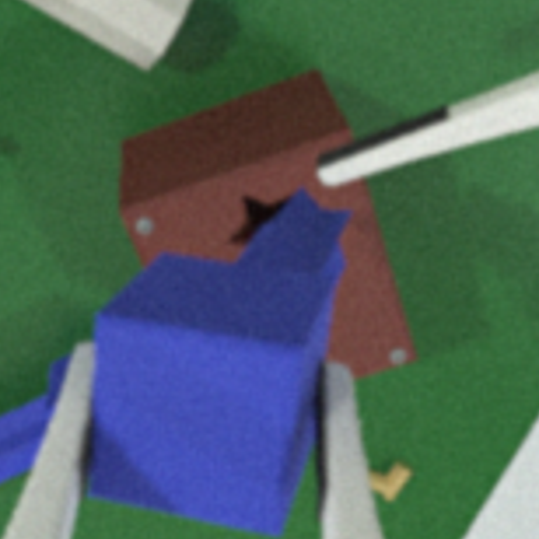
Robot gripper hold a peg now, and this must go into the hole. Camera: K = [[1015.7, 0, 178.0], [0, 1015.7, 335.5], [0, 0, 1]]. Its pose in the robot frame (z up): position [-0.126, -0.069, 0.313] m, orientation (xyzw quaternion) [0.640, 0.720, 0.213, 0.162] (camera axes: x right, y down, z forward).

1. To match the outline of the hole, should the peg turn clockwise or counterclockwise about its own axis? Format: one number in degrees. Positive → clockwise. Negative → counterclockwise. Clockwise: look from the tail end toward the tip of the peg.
-23

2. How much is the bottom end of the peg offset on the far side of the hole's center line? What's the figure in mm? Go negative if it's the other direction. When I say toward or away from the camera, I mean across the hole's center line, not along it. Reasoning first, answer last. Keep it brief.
Tip at [310, 232], hole at [269, 228]
Gap along the axis ≈ 38.1 mm
Pushed straight in, it lands at [289, 171]
Its miss has a component of 47.8 px to the near side
Scale that way ≈ 3.35 px/mm
Offset = 47.8 / 3.35 = 14.3 mm
Final answer: -14.3

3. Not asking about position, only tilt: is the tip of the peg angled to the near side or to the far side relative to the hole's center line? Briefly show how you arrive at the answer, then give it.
Tip at [310, 232]
50 mm back along its center line: [270, 296]
If it were straight, that would be at [349, 342]
The difference has a component of 57.9 px to the near side
At about 4.42 px/mm, that's 57.9 / 4.42 = 13.1 mm
Its tail end leans asin(13.1 / 50) = 15° that way, so its tip points to the far side
Final answer: Far side

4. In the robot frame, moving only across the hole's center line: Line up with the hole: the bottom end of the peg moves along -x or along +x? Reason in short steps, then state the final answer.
Move right ≈ -9.6 mm, along [-0.44, 0.90, 0.00]
Move to the far side ≈ 14.2 mm, along [0.90, 0.44, 0.00]
x: -9.6 × -0.44 + 14.2 × 0.9 = 17.0 mm
Final answer: +x

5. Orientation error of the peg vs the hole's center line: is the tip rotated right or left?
Right

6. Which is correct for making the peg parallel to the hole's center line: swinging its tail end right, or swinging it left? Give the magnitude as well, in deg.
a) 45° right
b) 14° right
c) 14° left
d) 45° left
b

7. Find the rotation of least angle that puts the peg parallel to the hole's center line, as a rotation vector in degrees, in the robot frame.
[-19, 8, 0]

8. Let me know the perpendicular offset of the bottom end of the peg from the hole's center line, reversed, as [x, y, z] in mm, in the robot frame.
[17.0, -2.4, 0.0]

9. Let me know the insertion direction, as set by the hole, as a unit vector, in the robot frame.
[0.00, 0.00, -1.00]
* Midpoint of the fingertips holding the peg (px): [212, 366]
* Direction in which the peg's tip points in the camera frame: [0.27, -0.34, 0.90]
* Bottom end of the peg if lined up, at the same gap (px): [287, 294]
